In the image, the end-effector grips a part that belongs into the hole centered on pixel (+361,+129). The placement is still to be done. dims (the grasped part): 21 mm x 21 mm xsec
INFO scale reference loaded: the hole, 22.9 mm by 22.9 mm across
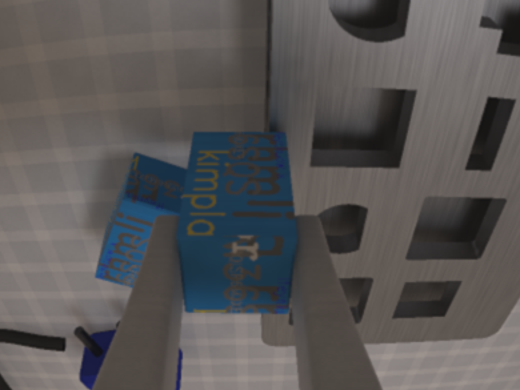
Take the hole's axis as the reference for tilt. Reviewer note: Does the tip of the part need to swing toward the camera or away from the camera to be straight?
The tip needs to swing 4° toward the camera.

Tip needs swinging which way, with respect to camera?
Toward the camera.

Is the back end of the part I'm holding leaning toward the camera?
Yes.

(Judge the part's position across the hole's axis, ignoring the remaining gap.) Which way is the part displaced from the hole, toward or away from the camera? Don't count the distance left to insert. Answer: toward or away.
away

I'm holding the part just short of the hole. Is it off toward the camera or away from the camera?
It's off away from the camera.

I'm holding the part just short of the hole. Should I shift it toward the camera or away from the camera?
I should shift it toward the camera.

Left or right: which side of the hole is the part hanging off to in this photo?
left
